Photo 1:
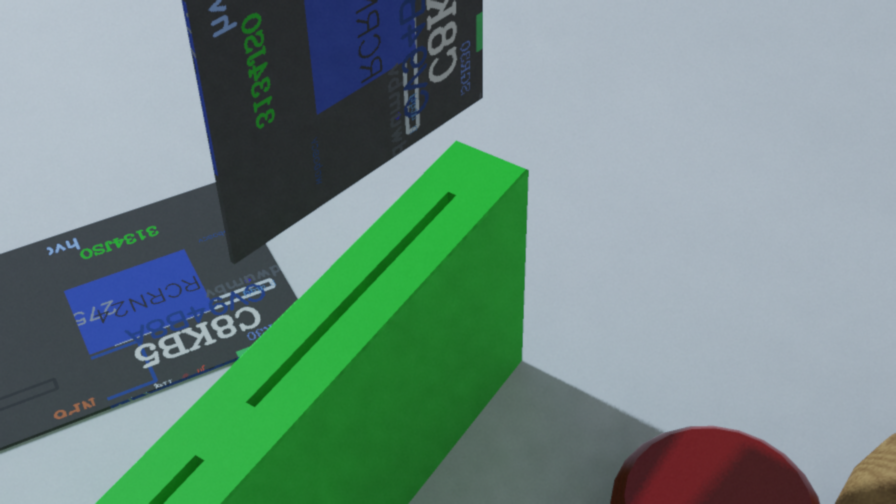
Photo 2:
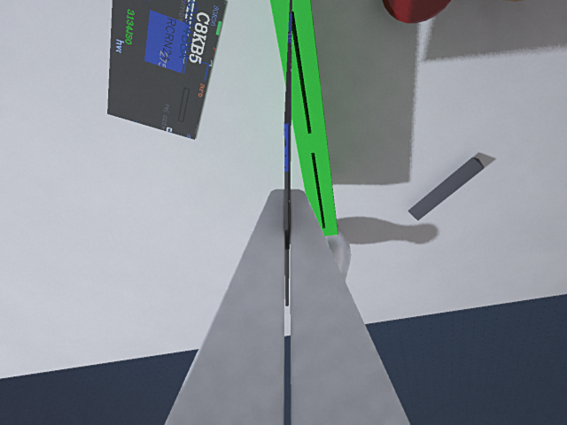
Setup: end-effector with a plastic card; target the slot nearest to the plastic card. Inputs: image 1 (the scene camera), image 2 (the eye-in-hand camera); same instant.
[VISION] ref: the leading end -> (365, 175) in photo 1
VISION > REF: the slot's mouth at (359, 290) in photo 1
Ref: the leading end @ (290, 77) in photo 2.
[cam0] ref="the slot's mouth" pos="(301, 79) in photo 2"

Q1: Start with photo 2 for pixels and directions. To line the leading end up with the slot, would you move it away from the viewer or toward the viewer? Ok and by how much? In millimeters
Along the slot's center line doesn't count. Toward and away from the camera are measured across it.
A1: Away, 8.2 mm
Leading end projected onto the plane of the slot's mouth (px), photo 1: (372, 250)

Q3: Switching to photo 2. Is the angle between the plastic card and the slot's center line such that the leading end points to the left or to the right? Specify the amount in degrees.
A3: Right, 1 degree

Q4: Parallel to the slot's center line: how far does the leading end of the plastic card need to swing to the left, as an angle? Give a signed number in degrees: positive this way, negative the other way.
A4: 1

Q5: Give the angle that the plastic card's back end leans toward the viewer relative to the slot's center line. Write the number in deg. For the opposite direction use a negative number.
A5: 1

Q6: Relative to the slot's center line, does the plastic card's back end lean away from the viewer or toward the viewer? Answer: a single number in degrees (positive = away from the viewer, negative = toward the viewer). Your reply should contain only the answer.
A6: -1

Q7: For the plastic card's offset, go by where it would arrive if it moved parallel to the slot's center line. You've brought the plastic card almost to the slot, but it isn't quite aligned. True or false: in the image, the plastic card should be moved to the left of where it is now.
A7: False

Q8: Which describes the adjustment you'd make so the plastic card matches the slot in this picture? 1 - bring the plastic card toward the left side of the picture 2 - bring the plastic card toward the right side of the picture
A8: 2
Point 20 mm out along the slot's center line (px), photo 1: (350, 199)
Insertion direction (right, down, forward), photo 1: [0.02, 0.71, 0.71]
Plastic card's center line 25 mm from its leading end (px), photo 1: (354, 41)

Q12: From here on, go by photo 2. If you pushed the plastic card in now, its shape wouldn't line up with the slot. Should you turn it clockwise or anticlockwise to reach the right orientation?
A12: Turn it anticlockwise.

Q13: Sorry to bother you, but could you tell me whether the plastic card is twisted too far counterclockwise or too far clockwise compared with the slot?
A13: Clockwise
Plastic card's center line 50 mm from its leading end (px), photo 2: (288, 146)
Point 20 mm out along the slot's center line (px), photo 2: (303, 100)

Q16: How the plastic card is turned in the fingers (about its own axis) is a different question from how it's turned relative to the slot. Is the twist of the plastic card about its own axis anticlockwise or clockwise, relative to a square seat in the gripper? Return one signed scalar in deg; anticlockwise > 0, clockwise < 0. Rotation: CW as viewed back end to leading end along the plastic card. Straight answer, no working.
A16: 0
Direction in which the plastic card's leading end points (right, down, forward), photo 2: [0.02, -0.67, 0.75]
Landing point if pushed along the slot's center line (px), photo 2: (290, 61)

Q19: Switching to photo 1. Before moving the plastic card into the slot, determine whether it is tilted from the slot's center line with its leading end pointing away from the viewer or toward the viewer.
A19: Toward

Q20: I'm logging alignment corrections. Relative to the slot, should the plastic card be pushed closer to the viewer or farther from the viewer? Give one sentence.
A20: It should be pushed closer to the viewer.

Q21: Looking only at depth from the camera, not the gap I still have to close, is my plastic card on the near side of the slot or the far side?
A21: It's on the far side.
